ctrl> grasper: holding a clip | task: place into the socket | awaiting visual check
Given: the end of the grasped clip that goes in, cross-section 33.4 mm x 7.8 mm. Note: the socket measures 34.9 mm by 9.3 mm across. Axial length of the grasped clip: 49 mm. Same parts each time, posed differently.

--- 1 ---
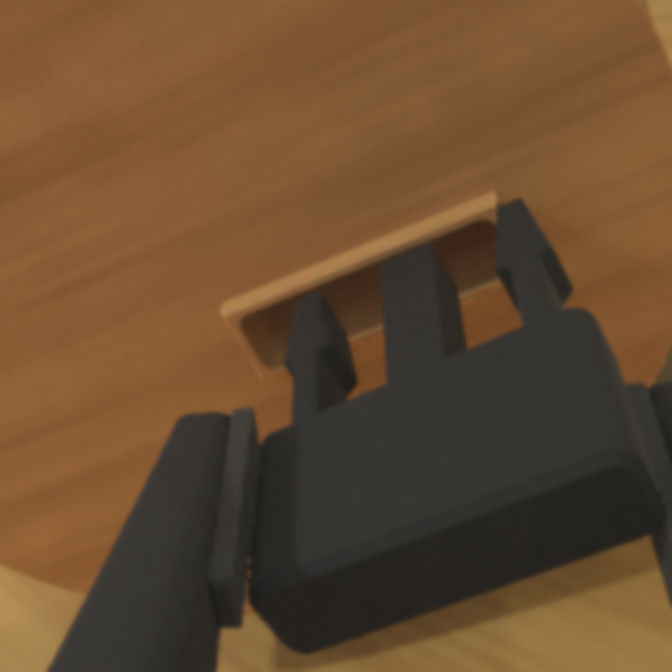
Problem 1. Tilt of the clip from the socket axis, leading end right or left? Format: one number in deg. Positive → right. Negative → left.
-0.9
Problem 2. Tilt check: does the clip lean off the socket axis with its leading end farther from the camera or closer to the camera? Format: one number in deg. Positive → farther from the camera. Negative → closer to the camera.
-0.7
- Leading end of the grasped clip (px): [418, 274]
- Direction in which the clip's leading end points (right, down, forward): [0.04, -0.58, 0.82]

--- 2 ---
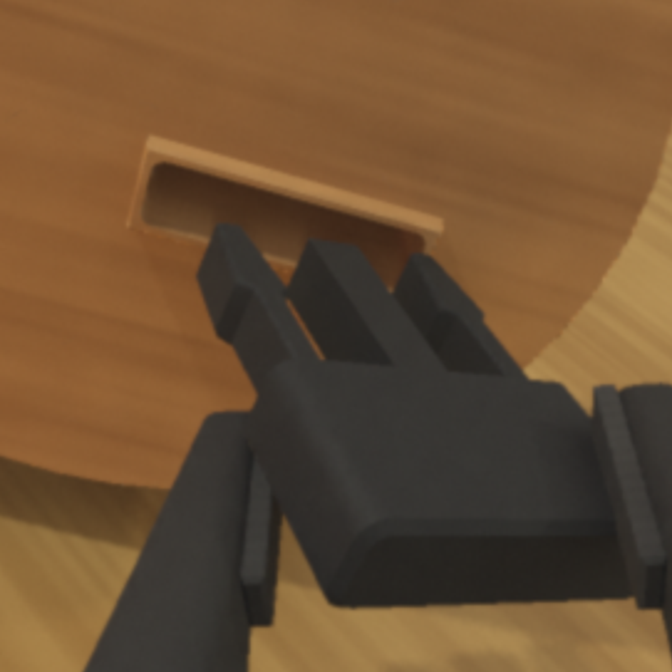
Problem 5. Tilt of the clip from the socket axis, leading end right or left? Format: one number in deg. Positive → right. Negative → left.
-23.6
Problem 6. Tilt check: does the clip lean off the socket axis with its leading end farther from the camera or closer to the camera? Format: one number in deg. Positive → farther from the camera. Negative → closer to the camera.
-3.7
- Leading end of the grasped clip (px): [318, 266]
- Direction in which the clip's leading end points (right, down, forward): [-0.35, -0.61, 0.71]

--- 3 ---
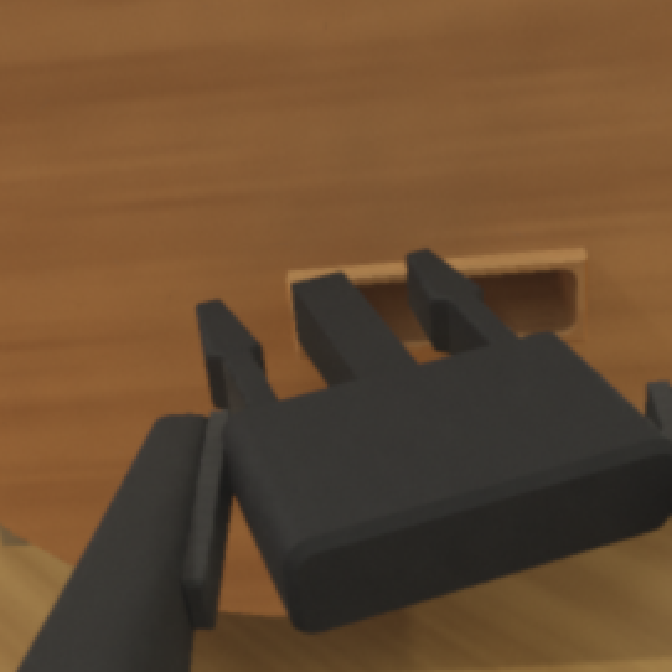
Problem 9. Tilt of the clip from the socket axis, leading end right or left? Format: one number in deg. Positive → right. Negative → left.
-20.8
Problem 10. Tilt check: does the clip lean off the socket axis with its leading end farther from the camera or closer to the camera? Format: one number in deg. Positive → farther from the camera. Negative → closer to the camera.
-1.7
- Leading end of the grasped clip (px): [317, 303]
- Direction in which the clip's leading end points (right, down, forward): [-0.29, -0.46, 0.84]

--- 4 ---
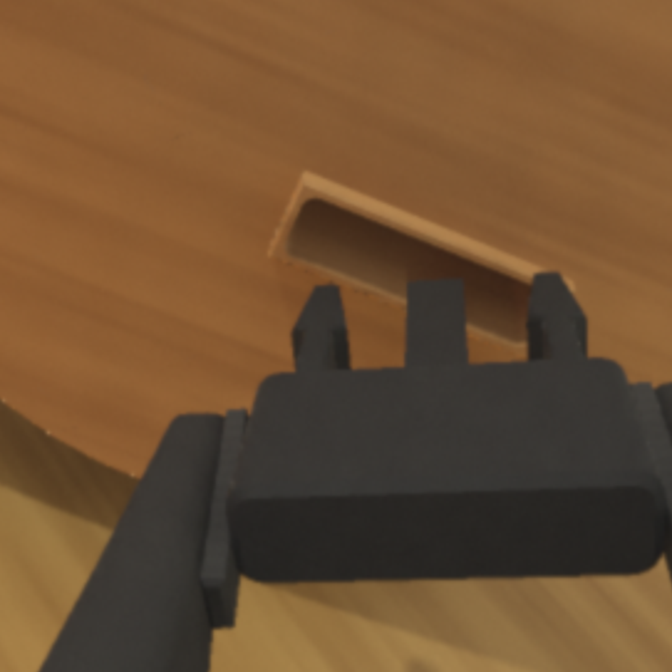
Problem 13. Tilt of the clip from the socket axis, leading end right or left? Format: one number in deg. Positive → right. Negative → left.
0.0
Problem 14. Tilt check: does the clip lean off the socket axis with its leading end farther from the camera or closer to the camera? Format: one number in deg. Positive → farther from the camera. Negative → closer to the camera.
7.8
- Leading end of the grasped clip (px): [436, 307]
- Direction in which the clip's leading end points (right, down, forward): [0.10, -0.43, 0.89]

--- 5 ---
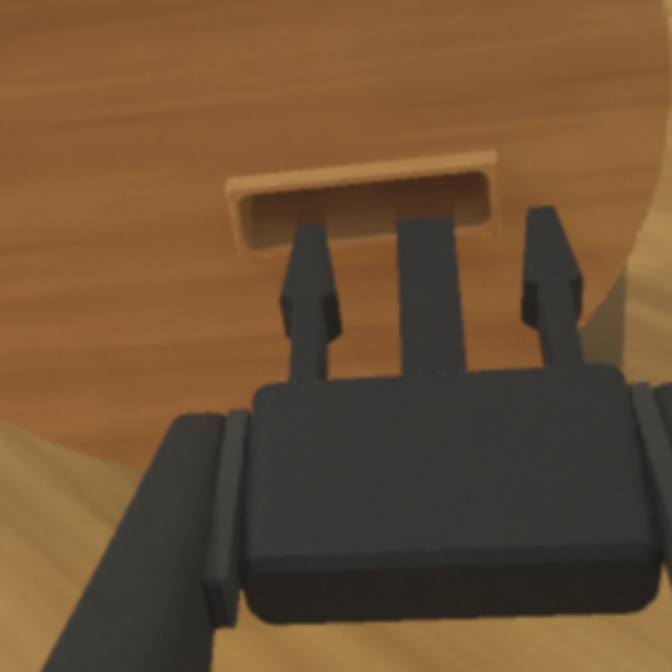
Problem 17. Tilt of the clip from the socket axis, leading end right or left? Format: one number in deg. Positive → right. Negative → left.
0.6
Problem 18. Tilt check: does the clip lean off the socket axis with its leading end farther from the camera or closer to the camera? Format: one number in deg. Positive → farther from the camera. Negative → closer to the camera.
-9.2
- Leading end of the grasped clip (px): [425, 240]
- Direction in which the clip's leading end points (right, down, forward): [0.04, -0.71, 0.70]

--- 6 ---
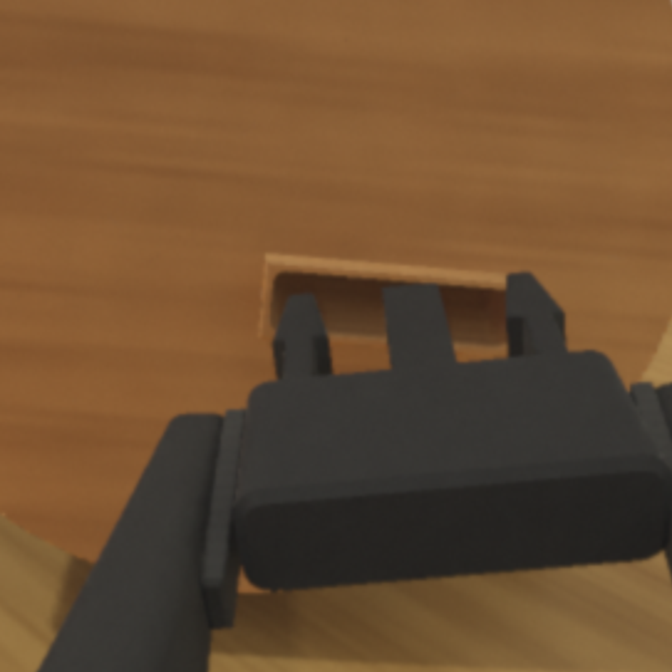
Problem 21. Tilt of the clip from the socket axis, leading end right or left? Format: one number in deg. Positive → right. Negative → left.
2.6
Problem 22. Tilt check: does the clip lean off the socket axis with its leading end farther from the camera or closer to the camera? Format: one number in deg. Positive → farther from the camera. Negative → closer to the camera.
-0.6
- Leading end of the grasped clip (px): [411, 312]
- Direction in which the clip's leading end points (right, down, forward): [0.02, -0.41, 0.91]

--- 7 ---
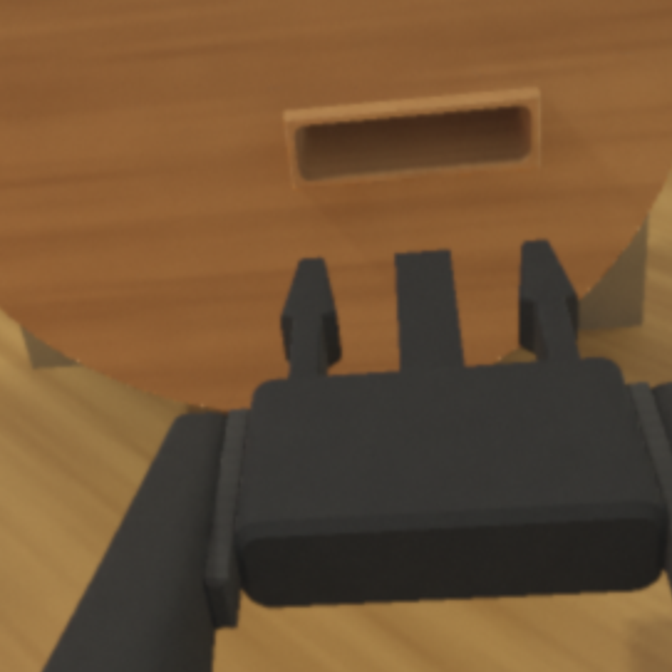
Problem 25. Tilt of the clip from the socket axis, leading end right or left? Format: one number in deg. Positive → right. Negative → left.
0.0
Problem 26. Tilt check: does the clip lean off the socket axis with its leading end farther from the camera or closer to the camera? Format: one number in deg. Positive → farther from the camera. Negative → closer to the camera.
0.0
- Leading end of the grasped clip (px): [423, 276]
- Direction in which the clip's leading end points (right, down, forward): [0.05, -0.57, 0.82]

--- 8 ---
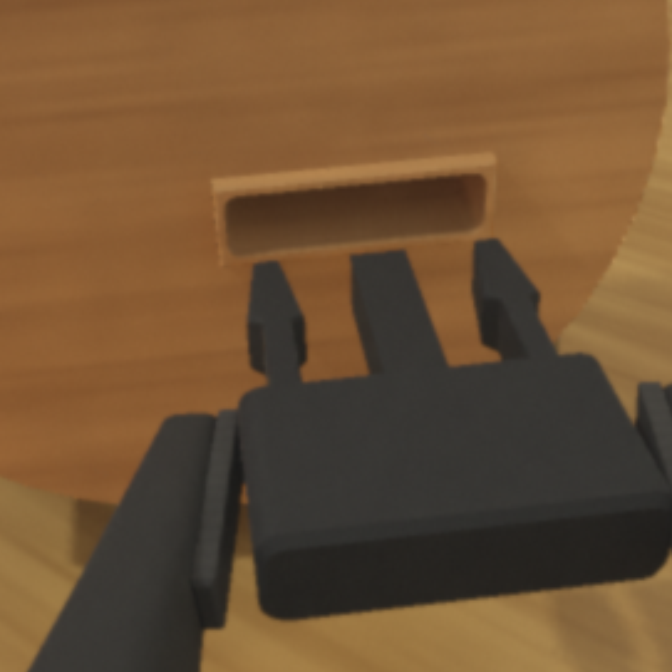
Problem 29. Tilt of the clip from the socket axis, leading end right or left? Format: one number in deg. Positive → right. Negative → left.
0.0
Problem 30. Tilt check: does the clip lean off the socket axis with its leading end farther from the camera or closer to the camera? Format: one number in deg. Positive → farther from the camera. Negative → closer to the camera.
0.0
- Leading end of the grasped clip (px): [377, 277]
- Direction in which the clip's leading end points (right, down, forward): [-0.10, -0.57, 0.82]
